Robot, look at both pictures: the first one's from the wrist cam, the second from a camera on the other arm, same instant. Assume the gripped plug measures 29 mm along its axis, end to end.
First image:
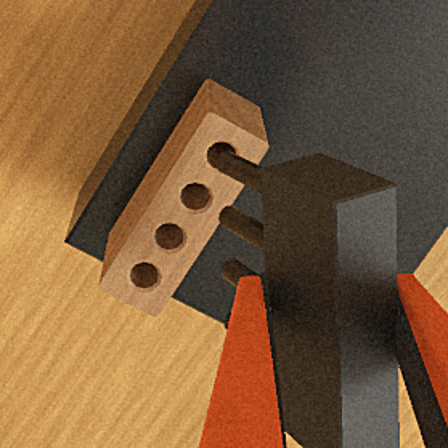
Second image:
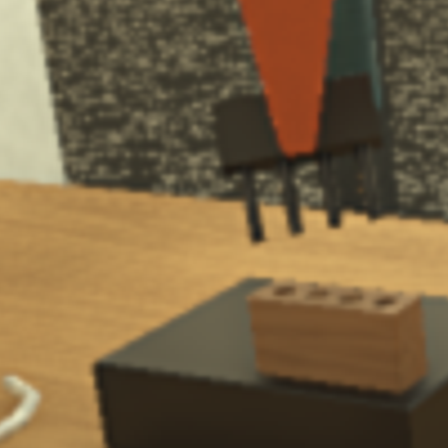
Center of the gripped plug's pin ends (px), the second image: (316, 230)
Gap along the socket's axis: 11.9 mm
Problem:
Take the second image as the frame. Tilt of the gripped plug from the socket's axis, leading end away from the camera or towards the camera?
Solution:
Towards
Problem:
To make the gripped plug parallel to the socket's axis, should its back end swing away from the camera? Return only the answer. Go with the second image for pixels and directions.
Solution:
No
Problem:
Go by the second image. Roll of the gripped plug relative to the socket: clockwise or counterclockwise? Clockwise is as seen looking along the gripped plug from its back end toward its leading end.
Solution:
Counterclockwise
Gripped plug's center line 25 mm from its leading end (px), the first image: (343, 317)
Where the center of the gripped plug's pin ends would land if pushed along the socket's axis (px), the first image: (225, 204)
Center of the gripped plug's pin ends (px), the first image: (229, 242)
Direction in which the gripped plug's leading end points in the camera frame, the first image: [-0.51, -0.10, 0.85]
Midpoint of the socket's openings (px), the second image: (333, 296)
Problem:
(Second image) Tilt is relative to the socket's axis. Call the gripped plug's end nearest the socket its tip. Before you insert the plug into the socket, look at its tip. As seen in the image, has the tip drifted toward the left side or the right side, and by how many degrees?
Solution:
The right side, 4 degrees
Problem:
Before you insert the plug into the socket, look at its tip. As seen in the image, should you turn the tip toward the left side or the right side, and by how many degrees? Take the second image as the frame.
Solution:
The left side, 4 degrees
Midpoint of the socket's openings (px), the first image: (182, 218)
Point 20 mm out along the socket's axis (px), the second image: (322, 200)
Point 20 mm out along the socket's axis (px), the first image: (180, 289)
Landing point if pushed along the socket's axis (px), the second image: (322, 286)
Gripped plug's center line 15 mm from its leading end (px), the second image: (303, 159)
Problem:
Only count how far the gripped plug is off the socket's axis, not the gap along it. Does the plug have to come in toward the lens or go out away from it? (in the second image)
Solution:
in
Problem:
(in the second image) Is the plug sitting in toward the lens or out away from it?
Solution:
out
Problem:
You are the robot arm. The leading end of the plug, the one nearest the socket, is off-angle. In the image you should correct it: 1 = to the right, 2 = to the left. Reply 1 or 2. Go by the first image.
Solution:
1
